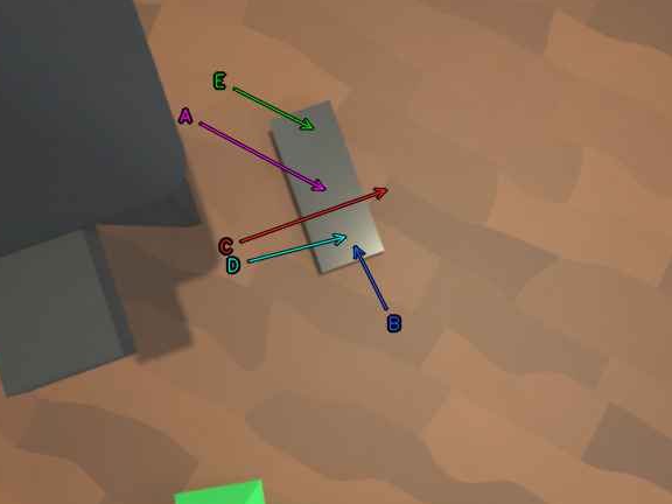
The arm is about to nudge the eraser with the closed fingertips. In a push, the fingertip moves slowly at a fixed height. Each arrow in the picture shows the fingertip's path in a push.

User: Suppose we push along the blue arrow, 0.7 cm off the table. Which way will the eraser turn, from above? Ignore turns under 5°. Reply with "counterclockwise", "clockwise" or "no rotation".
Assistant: no rotation

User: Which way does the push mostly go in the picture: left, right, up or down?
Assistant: up

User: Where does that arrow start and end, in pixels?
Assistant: From (386, 308) to (355, 247)
